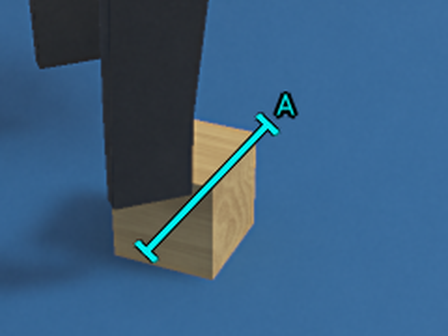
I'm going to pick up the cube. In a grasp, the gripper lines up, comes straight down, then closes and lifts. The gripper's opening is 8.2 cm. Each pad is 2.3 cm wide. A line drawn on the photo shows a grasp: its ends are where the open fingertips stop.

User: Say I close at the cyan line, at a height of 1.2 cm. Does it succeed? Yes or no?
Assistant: Yes
